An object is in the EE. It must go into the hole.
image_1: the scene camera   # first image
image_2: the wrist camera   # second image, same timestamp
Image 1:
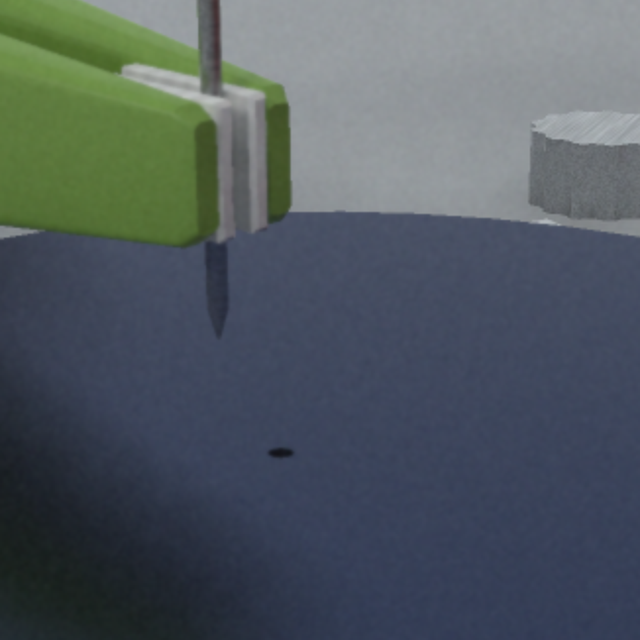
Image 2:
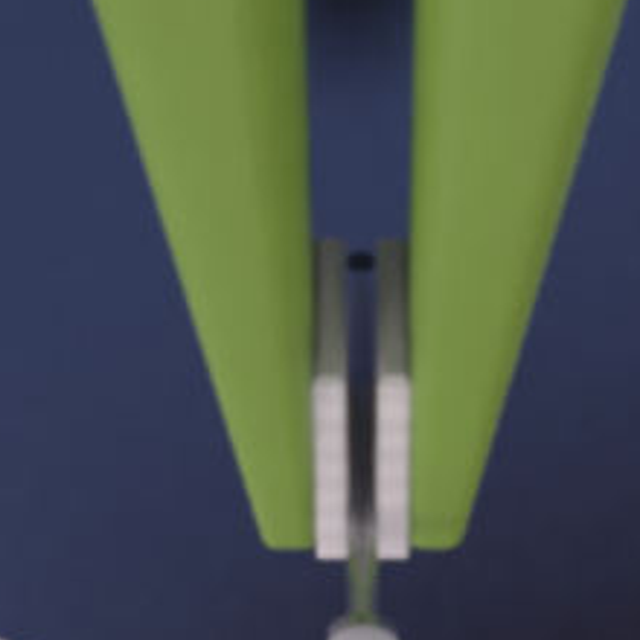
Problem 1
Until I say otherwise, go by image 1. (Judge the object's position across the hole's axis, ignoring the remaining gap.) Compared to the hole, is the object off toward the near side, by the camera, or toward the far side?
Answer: Toward the far side, 6.3 mm.
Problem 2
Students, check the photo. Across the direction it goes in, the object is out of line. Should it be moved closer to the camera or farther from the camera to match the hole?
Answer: Closer
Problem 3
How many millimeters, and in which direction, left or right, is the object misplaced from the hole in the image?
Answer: 5.9 mm, left
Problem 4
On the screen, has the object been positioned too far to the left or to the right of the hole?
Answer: It has been positioned too far to the left.
